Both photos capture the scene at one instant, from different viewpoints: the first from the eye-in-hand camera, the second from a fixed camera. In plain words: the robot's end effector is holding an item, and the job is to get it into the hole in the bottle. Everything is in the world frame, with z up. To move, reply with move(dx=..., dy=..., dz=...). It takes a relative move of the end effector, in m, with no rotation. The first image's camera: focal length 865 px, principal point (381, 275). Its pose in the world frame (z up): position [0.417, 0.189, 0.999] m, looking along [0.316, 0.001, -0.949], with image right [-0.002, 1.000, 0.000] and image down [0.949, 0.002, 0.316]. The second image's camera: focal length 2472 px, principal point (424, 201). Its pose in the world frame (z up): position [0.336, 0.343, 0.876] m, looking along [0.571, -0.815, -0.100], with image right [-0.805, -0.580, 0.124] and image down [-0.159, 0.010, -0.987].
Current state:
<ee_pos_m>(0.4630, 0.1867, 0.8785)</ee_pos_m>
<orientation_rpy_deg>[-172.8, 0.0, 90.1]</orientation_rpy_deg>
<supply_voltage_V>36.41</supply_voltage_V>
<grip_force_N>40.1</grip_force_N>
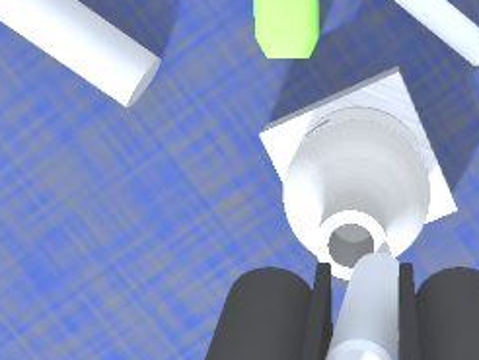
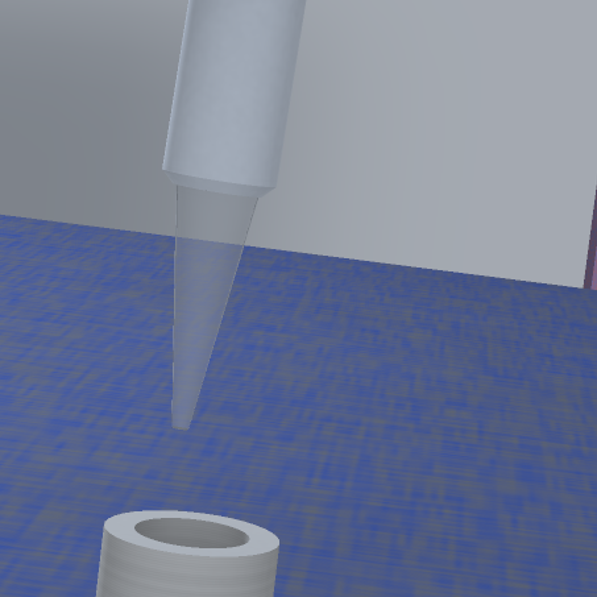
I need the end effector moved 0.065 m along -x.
move(dx=-0.0650, dy=0.0000, dz=0.0000)
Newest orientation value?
[-172.8, 0.0, 90.1]
